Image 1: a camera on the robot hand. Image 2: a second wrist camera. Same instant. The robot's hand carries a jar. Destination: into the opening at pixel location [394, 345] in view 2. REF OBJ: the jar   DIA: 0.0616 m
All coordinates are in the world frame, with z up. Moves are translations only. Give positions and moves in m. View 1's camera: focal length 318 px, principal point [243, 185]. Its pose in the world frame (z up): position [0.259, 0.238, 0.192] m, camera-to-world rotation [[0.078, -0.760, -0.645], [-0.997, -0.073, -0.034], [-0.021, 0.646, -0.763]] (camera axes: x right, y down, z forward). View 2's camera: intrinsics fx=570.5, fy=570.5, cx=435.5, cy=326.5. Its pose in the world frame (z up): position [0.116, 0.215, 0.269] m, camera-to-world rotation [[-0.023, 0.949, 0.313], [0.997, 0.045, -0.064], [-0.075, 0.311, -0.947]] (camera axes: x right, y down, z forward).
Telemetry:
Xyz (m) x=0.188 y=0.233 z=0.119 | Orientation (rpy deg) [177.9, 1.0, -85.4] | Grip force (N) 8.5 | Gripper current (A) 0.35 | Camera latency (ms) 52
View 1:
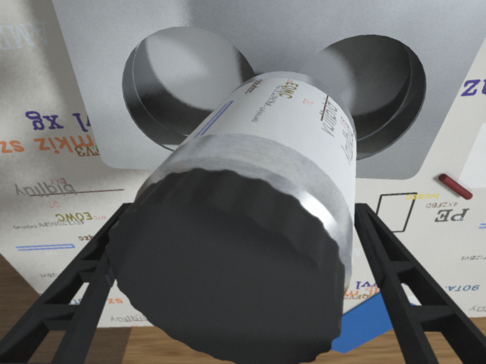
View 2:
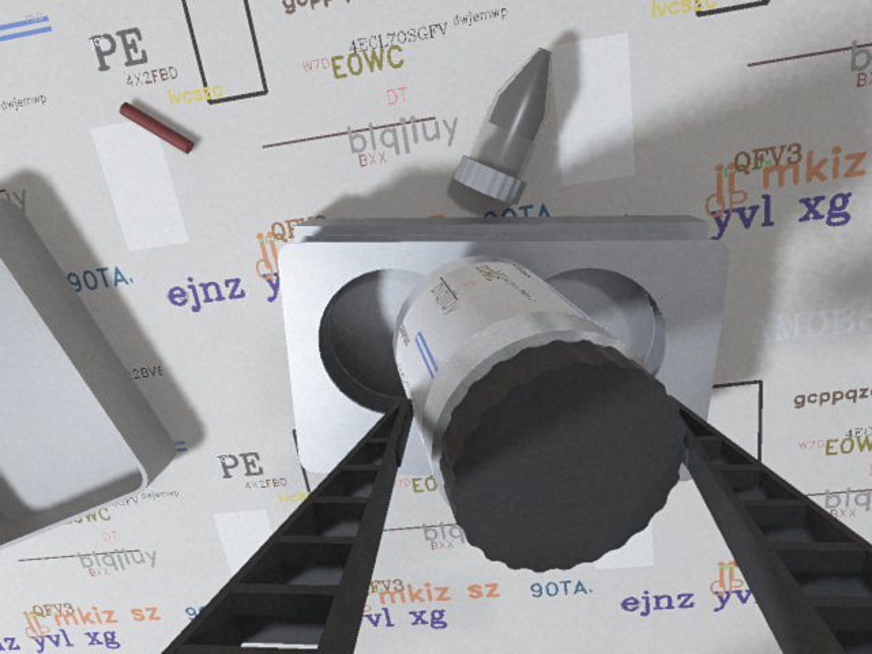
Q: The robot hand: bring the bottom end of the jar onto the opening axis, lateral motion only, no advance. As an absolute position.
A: x=0.199 y=0.201 z=0.119
